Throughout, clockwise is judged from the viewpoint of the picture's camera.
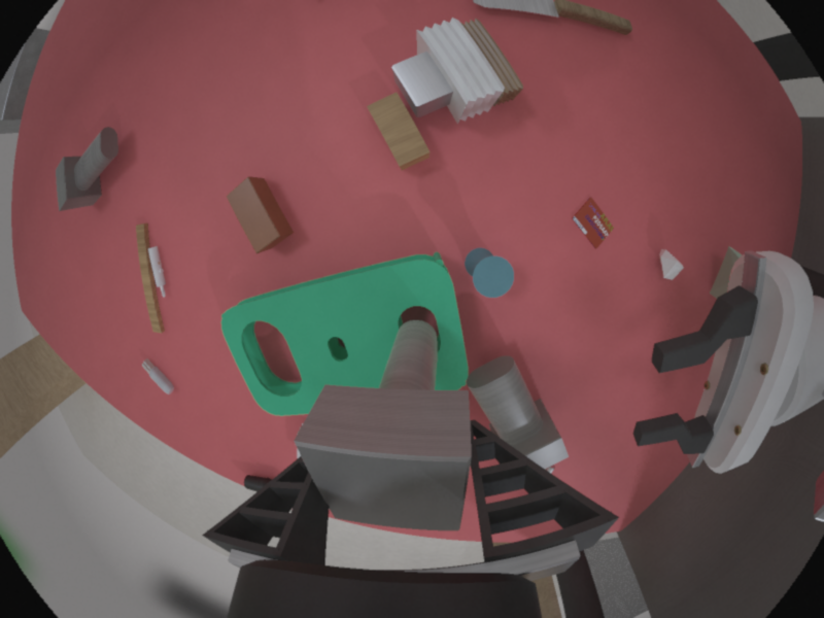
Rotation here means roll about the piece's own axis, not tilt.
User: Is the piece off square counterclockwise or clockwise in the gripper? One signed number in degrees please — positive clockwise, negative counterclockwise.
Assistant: 10
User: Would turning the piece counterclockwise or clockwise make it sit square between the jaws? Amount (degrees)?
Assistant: 10° counterclockwise
